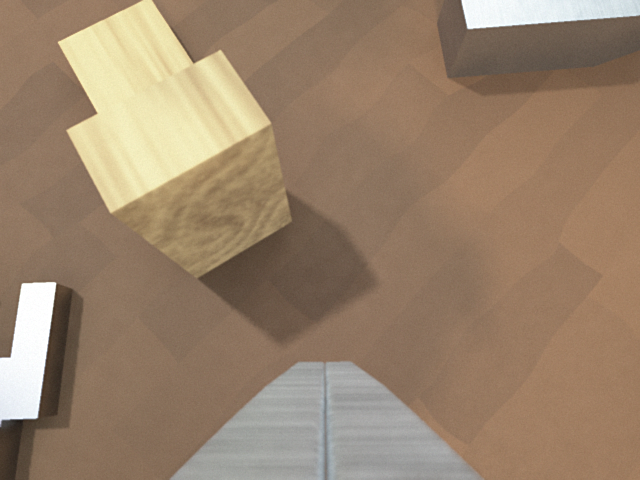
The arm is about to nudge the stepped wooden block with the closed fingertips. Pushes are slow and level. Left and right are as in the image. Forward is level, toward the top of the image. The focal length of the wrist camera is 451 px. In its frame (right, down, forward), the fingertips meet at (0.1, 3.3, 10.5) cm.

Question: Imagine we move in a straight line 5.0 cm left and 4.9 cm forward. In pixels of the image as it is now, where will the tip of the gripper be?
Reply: (136, 186)

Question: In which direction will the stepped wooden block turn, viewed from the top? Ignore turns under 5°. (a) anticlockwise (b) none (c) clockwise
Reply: c

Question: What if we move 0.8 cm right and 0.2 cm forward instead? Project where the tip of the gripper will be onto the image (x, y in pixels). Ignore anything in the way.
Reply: (358, 371)

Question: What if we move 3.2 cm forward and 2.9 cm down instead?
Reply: (324, 273)
